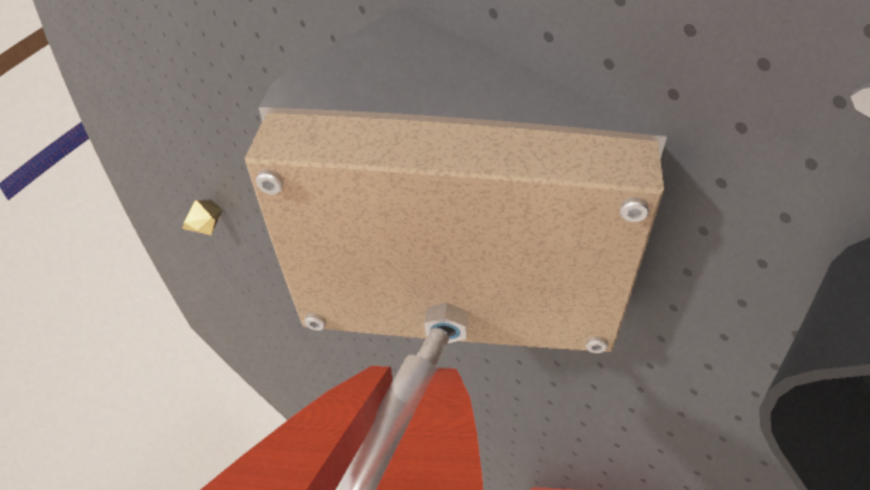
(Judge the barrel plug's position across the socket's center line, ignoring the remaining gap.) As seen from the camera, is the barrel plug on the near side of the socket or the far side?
near

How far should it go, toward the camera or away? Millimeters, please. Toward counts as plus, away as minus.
-3 mm

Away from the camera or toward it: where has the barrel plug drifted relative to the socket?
Toward it

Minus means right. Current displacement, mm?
1 mm

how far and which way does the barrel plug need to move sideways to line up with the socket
1 mm right

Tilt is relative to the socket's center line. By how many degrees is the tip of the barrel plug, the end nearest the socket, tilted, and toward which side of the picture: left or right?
18.8° to the right

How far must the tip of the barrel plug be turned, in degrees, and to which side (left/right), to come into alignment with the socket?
18.8 degrees, left

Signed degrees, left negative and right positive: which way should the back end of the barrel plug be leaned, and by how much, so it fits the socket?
+18.8°
